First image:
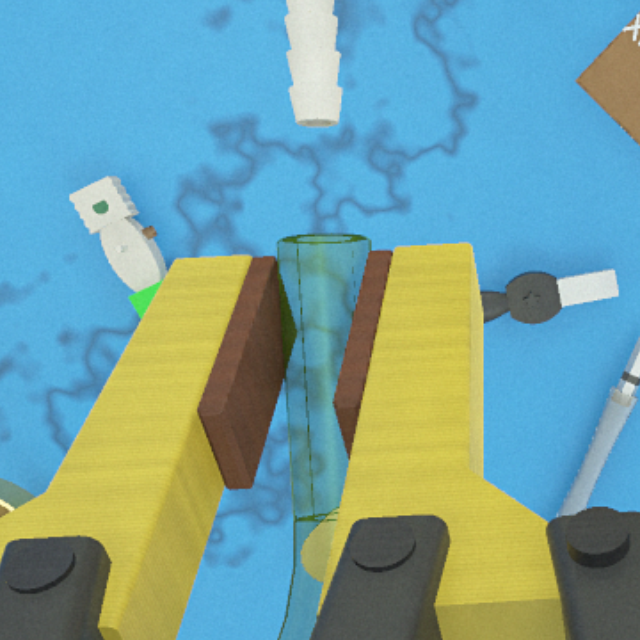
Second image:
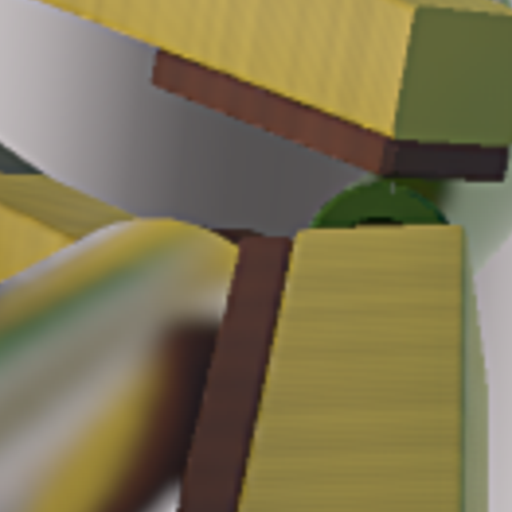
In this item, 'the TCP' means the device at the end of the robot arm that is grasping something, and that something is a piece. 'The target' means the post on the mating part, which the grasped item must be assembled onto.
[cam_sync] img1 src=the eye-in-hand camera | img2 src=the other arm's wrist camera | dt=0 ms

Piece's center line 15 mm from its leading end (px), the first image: (333, 390)
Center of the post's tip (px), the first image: (317, 123)
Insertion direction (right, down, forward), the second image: [-0.02, 0.25, -0.97]
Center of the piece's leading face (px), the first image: (324, 238)
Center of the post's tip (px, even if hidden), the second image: (230, 297)
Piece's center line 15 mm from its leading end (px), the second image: (425, 222)
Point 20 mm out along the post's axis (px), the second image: (310, 238)
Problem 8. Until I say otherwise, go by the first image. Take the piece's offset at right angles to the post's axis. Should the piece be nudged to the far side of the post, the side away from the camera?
No
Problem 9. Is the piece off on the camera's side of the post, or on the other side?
the other side
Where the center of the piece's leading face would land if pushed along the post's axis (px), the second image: (345, 293)
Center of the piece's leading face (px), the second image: (381, 262)
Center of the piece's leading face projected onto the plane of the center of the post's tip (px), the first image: (317, 136)
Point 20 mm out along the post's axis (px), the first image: (330, 336)
